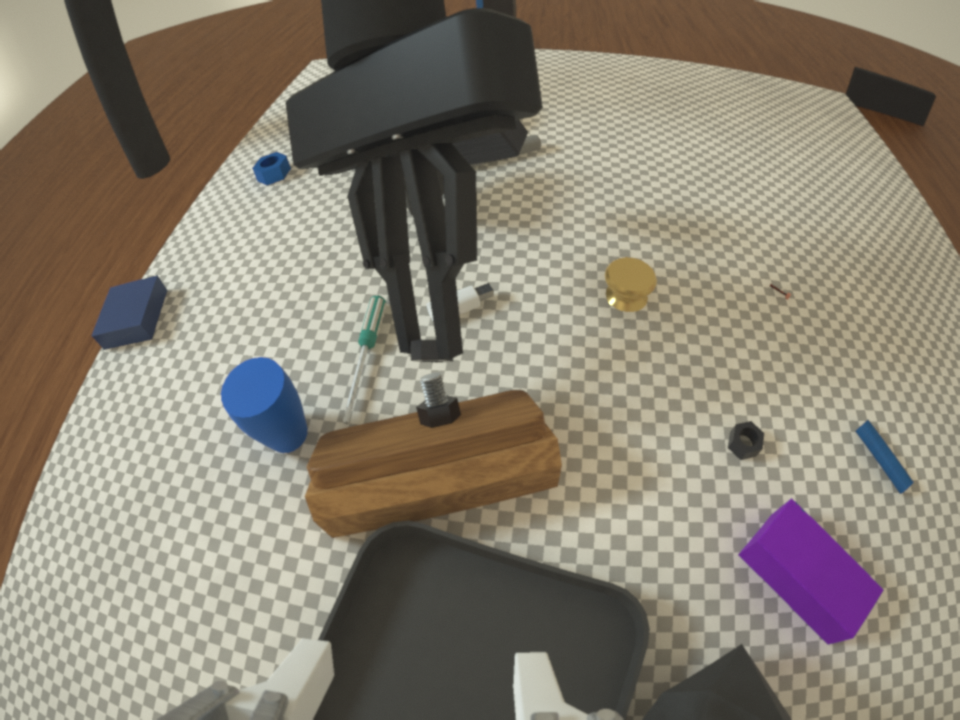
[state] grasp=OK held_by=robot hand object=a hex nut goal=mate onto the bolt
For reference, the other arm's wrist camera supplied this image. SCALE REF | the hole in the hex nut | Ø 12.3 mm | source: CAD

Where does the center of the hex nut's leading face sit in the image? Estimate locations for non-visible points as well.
(431, 361)
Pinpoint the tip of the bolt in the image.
(430, 375)
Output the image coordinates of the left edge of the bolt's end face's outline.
(419, 378)
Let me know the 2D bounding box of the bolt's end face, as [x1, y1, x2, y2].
[419, 372, 441, 379]
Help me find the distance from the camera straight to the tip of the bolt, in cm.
26.8 cm
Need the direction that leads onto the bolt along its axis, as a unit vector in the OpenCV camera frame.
[0.20, 0.95, 0.23]
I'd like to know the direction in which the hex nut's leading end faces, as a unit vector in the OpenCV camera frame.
[-0.01, 1.00, -0.08]
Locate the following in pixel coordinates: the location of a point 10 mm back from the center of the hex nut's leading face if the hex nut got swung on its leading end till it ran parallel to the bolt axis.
(427, 342)
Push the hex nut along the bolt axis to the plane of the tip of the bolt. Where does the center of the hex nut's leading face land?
(434, 373)
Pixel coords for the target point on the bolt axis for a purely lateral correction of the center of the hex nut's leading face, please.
(427, 363)
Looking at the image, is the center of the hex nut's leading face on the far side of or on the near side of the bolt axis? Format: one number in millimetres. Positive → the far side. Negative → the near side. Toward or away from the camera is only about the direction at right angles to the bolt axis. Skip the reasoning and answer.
2.9
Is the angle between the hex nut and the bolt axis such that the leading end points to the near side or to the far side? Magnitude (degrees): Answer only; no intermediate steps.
near side, 17 degrees
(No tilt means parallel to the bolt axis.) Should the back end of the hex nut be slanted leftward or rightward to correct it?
It should be slanted leftward.
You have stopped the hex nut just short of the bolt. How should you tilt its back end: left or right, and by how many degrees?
Left, 14°
